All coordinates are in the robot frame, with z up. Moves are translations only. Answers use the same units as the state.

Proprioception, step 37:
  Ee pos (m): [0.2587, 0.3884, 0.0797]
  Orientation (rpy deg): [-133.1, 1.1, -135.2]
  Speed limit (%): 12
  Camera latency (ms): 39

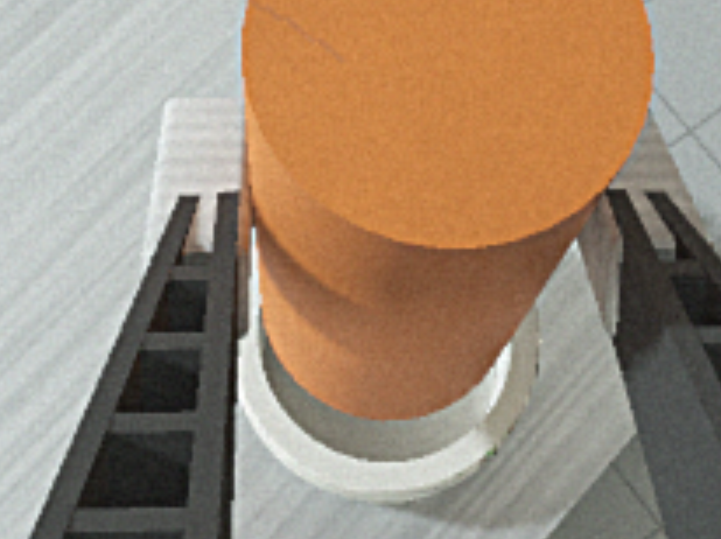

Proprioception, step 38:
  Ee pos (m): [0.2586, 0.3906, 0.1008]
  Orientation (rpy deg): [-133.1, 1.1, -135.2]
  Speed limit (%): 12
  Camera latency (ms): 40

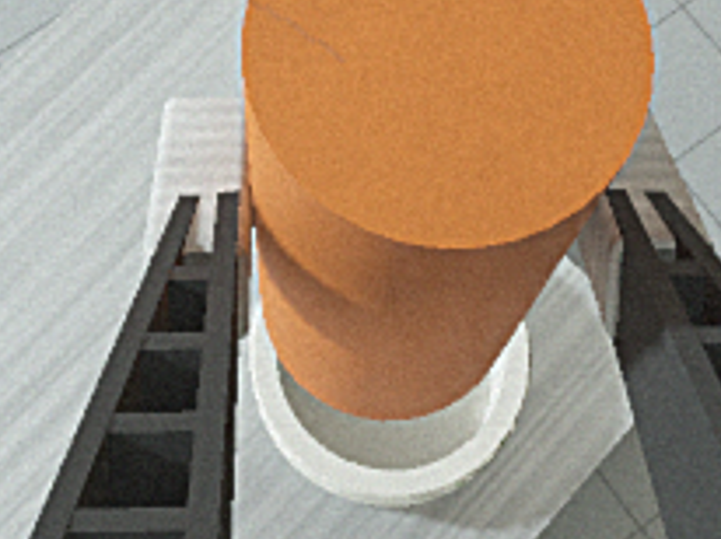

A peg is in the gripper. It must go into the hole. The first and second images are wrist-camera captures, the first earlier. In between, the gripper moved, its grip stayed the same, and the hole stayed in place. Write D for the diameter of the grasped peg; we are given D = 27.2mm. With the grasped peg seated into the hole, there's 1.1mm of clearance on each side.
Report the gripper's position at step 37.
[0.2587, 0.3884, 0.0797]
